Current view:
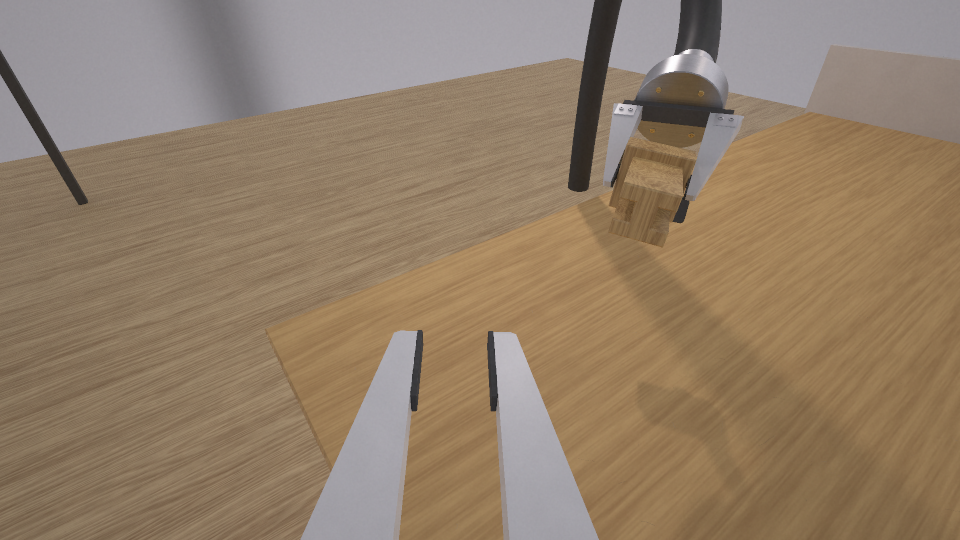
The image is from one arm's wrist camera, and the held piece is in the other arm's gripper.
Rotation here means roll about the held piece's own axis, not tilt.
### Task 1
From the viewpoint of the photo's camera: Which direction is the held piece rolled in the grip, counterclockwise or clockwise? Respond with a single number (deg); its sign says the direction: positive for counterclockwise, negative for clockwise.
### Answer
-6
